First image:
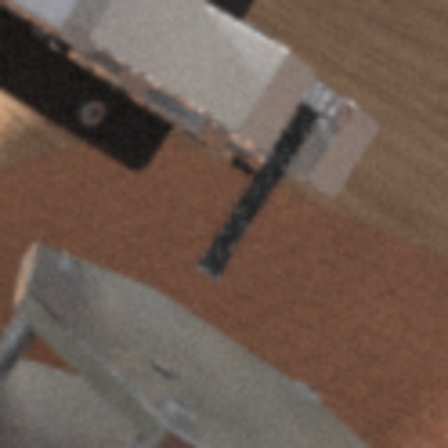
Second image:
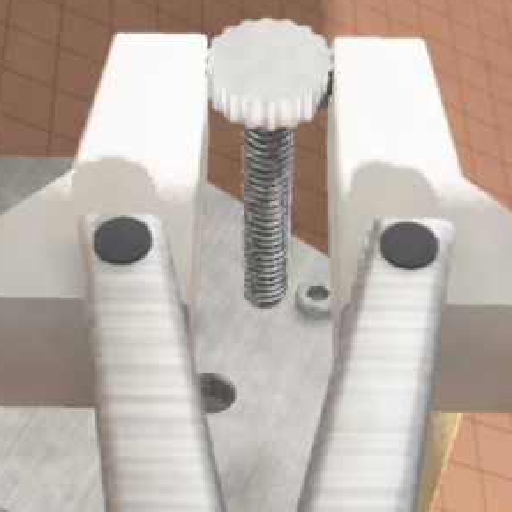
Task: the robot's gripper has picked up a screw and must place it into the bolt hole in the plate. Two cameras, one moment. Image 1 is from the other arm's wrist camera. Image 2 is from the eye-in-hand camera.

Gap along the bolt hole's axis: 16.8 mm
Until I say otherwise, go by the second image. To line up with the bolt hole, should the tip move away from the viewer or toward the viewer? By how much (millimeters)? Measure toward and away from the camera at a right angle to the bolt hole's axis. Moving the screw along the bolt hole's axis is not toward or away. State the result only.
Away, 0.5 mm
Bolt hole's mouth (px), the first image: (165, 371)
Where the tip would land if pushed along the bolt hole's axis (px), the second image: (256, 398)
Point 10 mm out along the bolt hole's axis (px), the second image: (211, 331)
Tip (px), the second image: (265, 293)
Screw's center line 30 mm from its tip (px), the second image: (269, 87)
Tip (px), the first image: (206, 273)
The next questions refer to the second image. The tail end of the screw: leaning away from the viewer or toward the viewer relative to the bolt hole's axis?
Toward
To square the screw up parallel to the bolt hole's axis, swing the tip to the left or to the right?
Left
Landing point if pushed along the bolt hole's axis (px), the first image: (141, 361)
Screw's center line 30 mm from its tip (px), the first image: (312, 108)
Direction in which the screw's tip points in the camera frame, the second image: [-0.03, 0.71, 0.70]
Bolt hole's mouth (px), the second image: (208, 392)
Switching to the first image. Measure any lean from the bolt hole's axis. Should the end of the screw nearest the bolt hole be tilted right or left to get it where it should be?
left
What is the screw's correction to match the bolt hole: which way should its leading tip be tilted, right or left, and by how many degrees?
Left, 4 degrees
